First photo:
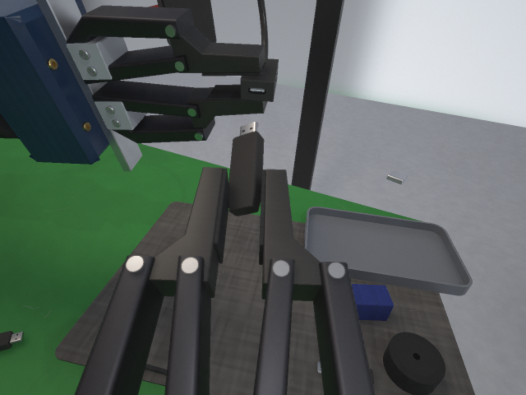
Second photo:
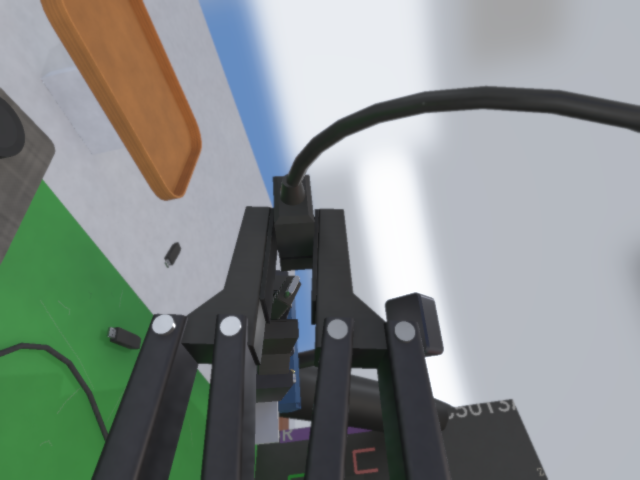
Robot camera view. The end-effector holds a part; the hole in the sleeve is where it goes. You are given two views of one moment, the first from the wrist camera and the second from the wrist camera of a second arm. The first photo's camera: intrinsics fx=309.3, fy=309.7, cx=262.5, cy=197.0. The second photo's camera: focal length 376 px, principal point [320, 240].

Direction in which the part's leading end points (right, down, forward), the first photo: [0.03, -0.88, 0.47]
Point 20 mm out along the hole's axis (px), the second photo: [297, 275]

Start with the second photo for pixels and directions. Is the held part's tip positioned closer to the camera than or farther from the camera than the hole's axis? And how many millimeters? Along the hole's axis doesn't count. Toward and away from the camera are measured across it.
Farther, 0.2 mm
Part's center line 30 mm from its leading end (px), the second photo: [276, 306]
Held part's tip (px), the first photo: [249, 125]

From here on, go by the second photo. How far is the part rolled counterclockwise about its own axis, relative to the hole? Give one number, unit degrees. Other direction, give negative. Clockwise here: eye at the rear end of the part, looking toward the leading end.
+28

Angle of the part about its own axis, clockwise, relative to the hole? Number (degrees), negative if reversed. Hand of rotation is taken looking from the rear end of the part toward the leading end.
-28
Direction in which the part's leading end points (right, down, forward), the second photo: [0.32, -0.44, -0.84]
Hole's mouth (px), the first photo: [257, 91]
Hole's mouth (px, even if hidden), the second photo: [295, 248]

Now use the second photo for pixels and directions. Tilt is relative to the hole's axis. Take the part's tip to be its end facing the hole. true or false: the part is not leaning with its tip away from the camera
true

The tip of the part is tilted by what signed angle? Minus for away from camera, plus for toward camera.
+5°
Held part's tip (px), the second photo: [294, 284]
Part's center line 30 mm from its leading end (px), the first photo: [245, 188]

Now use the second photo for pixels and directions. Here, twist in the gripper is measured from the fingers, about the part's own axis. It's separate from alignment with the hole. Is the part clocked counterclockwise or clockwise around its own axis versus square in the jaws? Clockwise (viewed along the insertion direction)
Counterclockwise
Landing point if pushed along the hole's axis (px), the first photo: [257, 94]
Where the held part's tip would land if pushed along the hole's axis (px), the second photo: [291, 248]
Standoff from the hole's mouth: 27.8 mm

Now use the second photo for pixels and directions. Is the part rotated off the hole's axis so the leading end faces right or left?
Right
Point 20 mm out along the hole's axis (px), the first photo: [251, 112]
